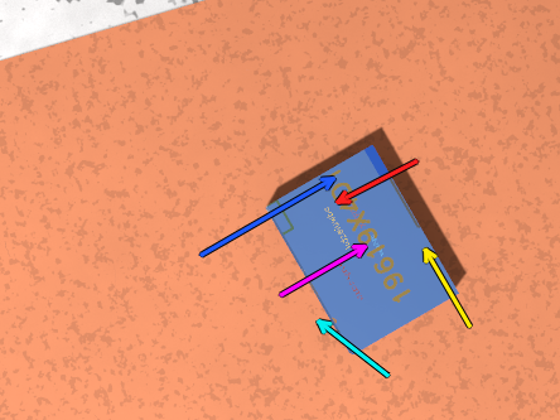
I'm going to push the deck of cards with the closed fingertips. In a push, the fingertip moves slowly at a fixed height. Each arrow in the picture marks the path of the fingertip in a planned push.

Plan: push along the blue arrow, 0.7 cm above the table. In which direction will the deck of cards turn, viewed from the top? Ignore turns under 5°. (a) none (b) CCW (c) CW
c
